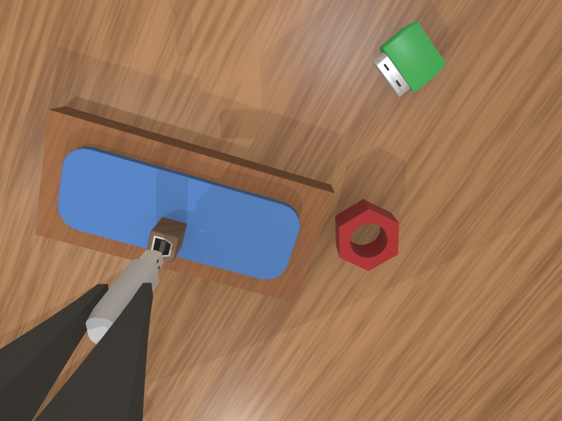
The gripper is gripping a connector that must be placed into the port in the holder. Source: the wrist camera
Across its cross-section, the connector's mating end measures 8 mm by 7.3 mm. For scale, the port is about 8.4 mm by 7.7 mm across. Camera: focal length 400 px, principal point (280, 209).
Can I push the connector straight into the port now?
No. Swing the connector's rear end 6 degrees right and 6 degrees up in the image, pivoting on its tip. Roll it 18 degrees clockwise, as seen from its rear end. Then push it straight in.
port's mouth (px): (161, 247)
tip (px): (155, 257)
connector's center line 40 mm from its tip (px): (114, 315)
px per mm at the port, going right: 2.1
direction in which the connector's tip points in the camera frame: [0.10, -0.43, 0.90]
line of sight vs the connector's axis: 39 degrees
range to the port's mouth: 20.3 cm
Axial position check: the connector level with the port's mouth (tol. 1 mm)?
no
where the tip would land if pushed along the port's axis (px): (161, 247)
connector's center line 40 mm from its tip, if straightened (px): (122, 306)
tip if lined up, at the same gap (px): (155, 257)
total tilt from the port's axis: 8 degrees
